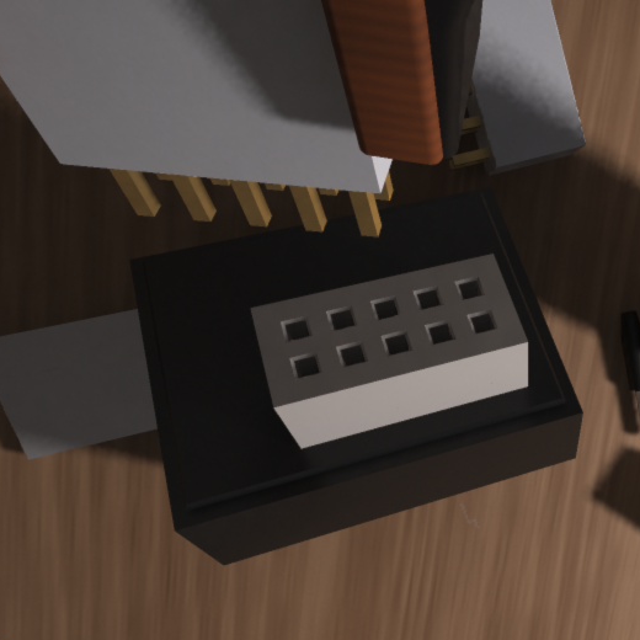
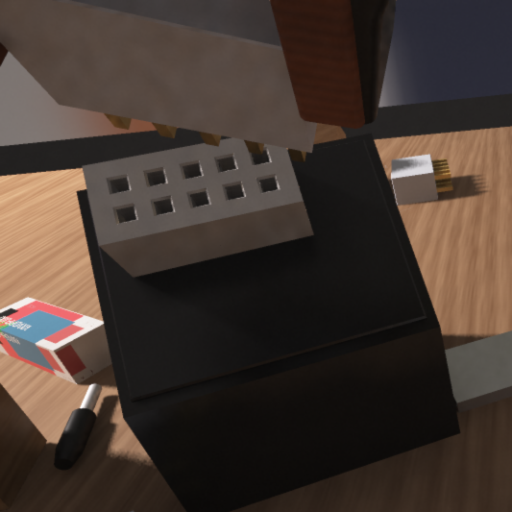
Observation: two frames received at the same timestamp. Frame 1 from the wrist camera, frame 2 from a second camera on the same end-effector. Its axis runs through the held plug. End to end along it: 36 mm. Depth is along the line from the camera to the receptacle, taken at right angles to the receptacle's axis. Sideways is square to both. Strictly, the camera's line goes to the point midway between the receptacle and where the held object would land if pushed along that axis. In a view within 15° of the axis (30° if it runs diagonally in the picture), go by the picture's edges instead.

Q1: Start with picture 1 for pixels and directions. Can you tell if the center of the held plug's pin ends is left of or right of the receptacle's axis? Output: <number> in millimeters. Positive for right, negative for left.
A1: -11

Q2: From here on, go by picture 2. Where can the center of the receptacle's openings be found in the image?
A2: x=195, y=183

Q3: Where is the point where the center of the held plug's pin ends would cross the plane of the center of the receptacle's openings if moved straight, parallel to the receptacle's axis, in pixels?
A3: x=253, y=198

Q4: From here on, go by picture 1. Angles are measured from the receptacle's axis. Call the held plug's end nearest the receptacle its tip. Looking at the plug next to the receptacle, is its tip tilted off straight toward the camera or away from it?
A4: Its tip is tilted off toward the camera.

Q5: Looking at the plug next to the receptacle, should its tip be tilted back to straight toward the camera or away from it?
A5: Its tip should be tilted back away from the camera.

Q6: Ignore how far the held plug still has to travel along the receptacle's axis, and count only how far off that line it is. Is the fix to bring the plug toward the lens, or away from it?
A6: Toward the lens, 8 mm.

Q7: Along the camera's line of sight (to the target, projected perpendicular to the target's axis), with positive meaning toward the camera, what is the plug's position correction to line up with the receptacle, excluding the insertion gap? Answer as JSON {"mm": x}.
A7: {"mm": 8}

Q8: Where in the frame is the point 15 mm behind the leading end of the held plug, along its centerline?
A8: x=229, y=106

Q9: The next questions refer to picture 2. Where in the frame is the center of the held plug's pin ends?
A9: x=217, y=121

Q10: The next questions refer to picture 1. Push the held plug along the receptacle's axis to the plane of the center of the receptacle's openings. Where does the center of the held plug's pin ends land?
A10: x=316, y=309

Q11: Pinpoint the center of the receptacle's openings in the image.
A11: x=391, y=325

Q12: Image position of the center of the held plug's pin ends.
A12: x=269, y=202

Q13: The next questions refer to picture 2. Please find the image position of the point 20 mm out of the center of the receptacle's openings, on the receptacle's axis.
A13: x=159, y=125

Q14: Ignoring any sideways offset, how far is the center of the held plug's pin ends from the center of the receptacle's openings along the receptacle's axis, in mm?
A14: 26 mm

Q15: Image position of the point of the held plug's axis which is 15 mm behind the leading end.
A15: x=190, y=68

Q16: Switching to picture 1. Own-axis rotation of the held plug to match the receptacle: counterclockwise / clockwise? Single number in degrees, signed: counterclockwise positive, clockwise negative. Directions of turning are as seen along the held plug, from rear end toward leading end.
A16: 25

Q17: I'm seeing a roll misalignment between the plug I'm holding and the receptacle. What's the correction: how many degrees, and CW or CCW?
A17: 25° CCW

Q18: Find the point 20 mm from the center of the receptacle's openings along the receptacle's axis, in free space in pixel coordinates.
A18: x=369, y=251

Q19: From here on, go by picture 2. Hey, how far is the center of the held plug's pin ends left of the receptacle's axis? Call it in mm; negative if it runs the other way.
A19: -10
